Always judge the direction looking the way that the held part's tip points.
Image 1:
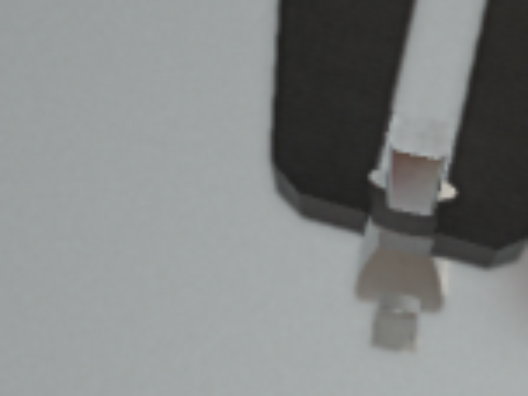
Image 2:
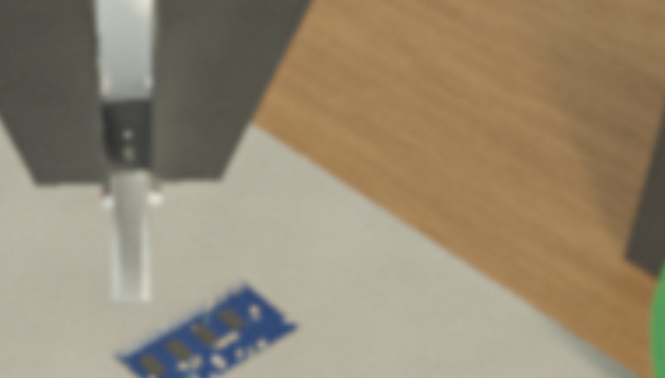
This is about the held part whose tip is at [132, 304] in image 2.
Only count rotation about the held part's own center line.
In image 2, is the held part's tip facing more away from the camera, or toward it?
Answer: Toward
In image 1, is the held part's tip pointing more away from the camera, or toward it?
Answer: Toward
